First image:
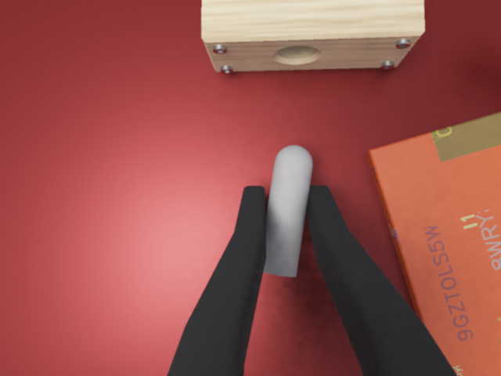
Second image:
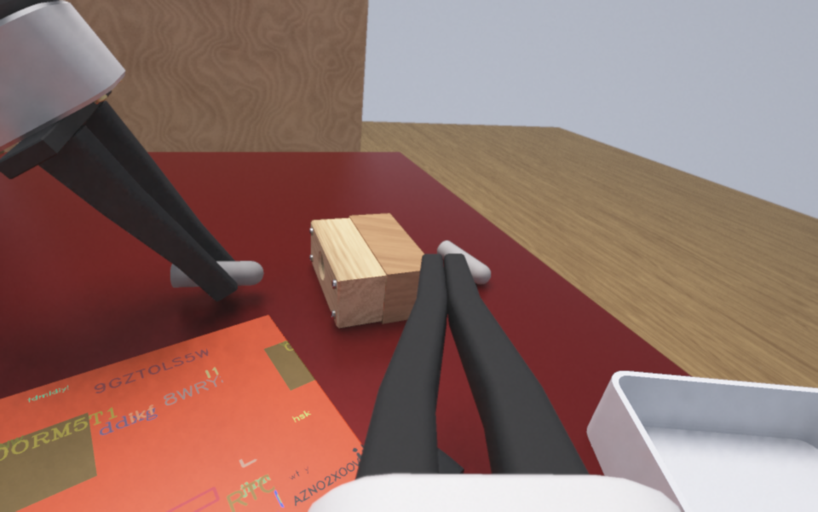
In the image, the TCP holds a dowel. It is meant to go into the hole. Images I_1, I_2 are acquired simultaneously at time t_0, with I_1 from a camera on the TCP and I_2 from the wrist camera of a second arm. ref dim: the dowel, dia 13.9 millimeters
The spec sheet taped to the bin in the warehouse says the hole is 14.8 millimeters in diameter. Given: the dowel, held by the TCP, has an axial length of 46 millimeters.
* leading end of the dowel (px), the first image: [296, 146]
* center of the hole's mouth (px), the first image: [297, 55]
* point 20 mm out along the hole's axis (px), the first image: [297, 108]
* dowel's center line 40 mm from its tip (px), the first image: [279, 254]
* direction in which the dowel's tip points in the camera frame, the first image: [0.16, -0.98, 0.07]
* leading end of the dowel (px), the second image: [263, 273]
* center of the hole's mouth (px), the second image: [321, 265]
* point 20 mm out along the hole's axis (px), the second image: [287, 269]
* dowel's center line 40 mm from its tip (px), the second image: [187, 274]
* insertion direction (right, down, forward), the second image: [0.92, -0.10, 0.39]
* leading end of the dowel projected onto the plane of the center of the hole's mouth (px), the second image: [320, 266]
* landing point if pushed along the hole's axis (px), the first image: [295, 57]
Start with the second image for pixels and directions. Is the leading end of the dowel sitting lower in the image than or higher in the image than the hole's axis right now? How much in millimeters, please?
lower, 0.8 mm
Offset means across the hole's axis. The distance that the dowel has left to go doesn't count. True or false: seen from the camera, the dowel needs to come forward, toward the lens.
True
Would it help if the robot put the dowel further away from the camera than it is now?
No
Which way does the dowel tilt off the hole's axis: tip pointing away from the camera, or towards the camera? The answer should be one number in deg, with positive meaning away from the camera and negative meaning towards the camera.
-8
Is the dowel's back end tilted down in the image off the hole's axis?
no
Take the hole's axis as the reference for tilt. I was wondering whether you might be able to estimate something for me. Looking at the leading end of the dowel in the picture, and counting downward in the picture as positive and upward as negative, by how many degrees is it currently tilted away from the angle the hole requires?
+5°
